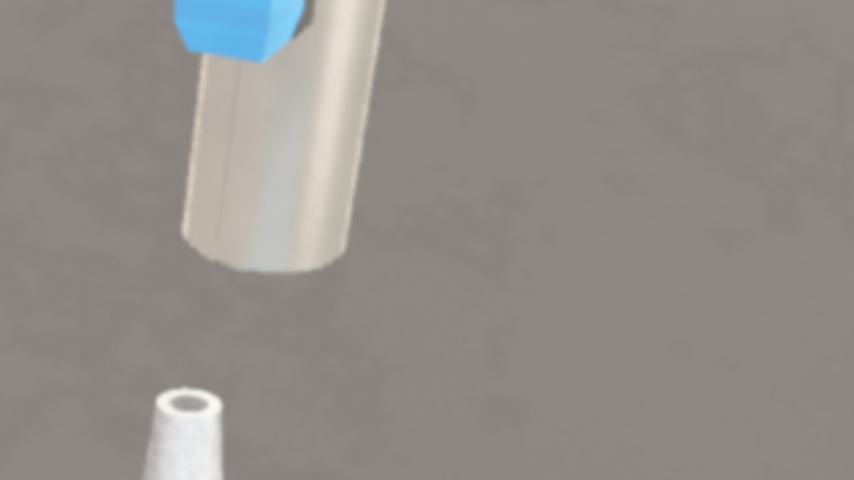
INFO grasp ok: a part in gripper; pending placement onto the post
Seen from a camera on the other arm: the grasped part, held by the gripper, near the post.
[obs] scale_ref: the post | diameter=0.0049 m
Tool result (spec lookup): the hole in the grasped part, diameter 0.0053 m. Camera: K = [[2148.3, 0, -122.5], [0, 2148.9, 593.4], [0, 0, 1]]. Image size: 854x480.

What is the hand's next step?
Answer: Tilt the part's tail end 2° left and 3° farther from the camera, pivoting on its leading end. Move the part 3.4 mm left and 0.8 mm farther from the camera. Then push it straight on.

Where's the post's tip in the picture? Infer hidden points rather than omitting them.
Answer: (188, 403)

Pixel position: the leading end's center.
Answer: (263, 241)

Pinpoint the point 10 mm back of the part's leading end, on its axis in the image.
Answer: (286, 71)

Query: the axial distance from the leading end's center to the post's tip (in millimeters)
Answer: 10.9 mm

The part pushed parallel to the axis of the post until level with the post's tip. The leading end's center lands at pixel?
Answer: (245, 413)
